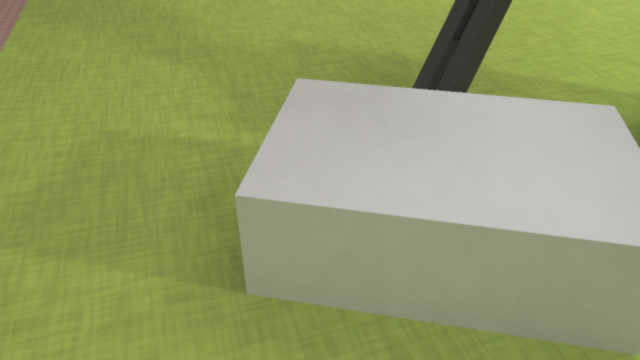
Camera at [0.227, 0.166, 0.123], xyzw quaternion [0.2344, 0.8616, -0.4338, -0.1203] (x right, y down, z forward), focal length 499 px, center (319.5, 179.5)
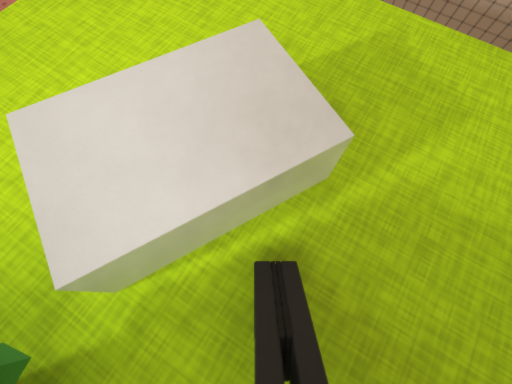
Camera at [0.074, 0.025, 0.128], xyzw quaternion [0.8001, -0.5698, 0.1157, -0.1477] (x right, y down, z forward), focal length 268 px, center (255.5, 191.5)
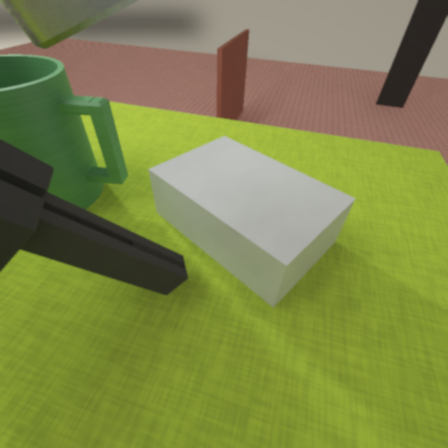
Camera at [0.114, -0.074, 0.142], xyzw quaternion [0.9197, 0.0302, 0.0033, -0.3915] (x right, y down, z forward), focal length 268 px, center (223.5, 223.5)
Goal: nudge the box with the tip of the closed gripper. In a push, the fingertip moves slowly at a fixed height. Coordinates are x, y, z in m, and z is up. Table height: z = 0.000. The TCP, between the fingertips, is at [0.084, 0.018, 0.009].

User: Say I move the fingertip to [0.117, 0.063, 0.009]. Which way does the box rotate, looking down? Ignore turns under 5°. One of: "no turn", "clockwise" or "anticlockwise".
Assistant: no turn

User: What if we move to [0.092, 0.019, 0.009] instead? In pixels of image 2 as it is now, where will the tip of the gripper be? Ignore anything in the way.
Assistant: [277, 260]

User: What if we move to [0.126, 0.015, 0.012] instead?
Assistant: [309, 193]
